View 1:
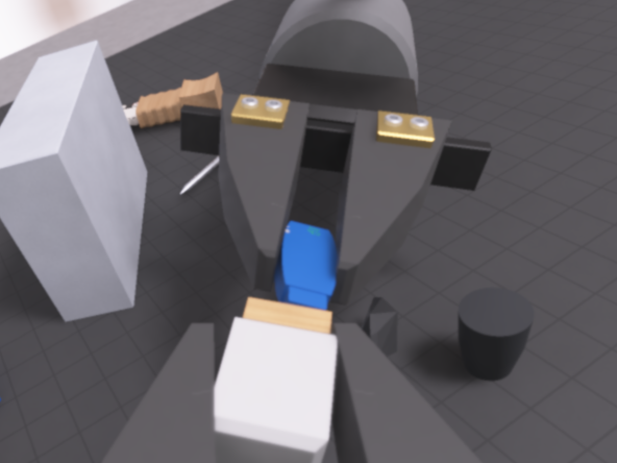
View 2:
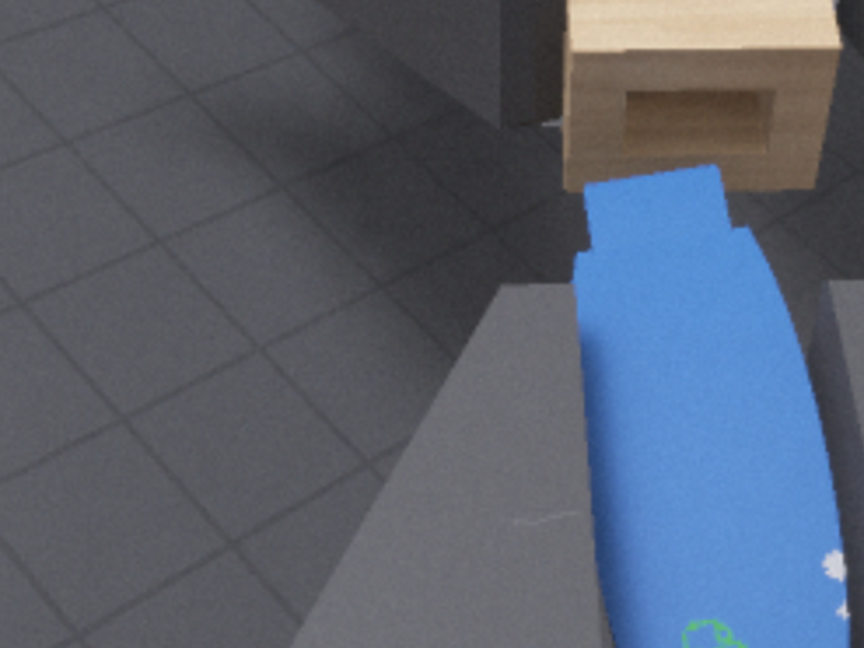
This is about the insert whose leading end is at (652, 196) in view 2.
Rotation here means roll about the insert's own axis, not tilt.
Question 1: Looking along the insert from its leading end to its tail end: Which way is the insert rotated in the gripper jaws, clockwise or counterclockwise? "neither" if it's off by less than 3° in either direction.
clockwise
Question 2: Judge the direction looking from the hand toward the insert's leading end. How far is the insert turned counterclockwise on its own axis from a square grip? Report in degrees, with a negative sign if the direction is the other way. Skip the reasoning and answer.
8.1
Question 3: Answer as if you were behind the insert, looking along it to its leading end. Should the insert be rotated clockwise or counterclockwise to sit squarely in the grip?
clockwise
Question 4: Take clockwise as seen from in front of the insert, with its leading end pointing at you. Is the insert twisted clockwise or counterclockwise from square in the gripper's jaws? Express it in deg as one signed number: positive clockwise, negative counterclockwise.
8.1
